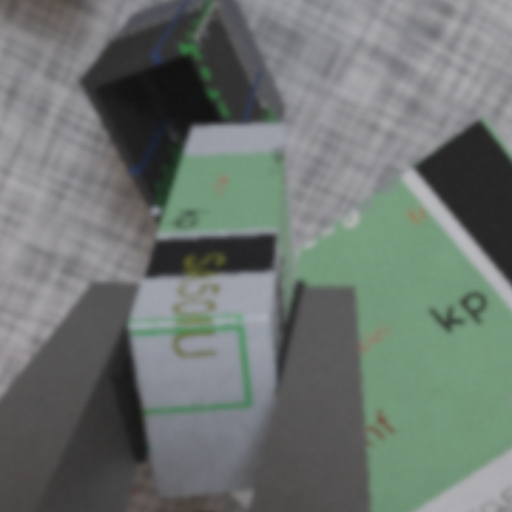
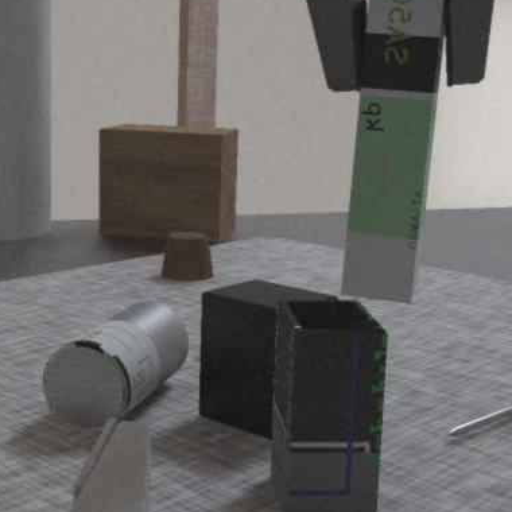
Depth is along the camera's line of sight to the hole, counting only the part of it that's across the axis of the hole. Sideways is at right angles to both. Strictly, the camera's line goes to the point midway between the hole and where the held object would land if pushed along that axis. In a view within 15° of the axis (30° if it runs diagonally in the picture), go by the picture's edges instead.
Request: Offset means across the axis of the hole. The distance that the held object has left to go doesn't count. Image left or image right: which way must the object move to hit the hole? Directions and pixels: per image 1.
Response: Image left

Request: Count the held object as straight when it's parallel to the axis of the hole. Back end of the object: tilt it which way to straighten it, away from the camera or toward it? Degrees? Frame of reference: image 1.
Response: Away from the camera, 1.8°

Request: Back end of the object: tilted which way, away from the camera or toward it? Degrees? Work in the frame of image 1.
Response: Toward the camera, 1.8°

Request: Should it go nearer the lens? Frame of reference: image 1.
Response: Yes

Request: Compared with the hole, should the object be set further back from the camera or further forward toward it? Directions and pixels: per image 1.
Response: Further forward

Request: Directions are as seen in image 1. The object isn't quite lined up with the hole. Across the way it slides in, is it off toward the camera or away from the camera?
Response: away

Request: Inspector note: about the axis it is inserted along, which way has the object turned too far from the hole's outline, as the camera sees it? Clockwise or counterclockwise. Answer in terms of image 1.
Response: clockwise

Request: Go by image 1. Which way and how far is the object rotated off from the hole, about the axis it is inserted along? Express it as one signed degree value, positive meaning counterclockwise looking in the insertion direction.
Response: -19.4°

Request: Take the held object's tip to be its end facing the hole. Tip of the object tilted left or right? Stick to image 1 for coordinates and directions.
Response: Left

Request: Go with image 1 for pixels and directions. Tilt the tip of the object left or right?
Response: Right
